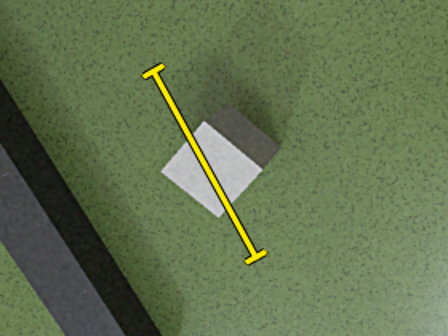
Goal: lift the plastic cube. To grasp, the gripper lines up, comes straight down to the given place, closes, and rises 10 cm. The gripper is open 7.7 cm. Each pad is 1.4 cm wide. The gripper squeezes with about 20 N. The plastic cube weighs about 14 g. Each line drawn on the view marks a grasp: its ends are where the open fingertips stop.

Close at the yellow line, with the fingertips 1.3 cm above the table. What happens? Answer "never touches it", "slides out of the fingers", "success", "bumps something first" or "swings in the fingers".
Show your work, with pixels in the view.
Open fingertips: [153, 71] and [255, 257]
Way in: clear.
The fingers overlap it by 1.2 cm from their tips.
Width at the pads: 2.9 cm
Once gripped, the pads press on it about 10° from head-on.
Weight: about 14 g
Center of mass: [224, 158], 0.7 cm horizontally from the middle of where it's gripped
The pads can hold that.
Answer: success
